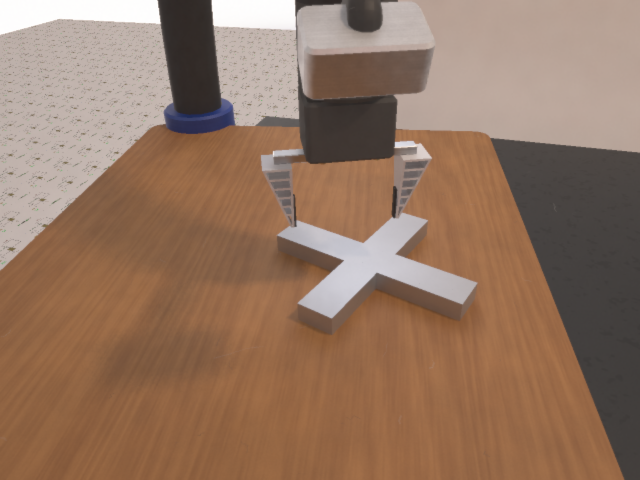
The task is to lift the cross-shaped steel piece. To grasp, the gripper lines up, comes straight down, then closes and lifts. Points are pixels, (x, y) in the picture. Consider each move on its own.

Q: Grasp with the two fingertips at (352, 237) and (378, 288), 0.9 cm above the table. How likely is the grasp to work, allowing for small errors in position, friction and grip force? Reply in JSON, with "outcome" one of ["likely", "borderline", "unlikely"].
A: {"outcome": "likely"}

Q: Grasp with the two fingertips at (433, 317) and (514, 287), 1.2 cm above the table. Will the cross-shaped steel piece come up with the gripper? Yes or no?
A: No

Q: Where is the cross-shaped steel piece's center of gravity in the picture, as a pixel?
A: (369, 265)

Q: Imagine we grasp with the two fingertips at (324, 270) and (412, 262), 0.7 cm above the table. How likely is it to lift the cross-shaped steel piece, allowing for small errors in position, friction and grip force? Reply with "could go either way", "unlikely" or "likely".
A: likely

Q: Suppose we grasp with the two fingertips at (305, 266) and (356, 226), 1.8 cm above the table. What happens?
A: The fingers miss it, and close on air.

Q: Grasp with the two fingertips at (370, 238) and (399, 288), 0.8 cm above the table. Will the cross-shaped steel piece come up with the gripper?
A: No

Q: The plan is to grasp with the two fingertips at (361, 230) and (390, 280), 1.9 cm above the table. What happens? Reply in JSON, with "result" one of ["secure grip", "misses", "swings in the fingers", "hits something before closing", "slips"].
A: {"result": "misses"}

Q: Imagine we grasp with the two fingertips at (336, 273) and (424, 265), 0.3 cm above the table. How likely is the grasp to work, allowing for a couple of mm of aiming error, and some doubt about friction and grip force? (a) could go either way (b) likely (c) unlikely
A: a
